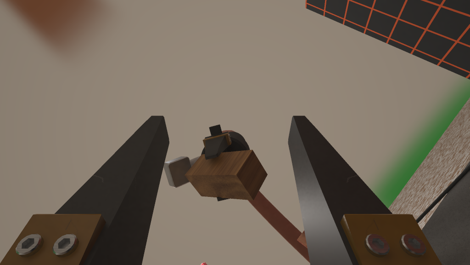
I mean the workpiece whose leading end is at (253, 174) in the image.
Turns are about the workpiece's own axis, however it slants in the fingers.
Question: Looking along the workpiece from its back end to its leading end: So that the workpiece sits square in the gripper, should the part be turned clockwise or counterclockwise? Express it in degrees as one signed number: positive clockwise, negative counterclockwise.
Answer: -23

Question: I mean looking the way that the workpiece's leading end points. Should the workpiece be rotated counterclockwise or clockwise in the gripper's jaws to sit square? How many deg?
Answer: Counterclockwise, 23 deg
